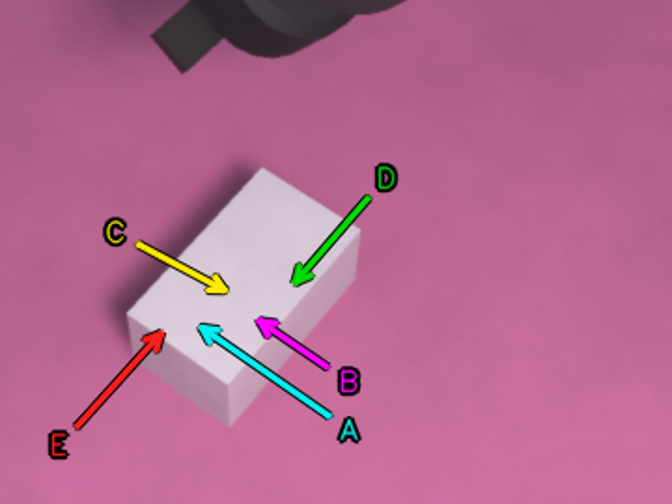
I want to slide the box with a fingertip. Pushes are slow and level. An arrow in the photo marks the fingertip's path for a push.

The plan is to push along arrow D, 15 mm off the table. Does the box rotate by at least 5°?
Yes.
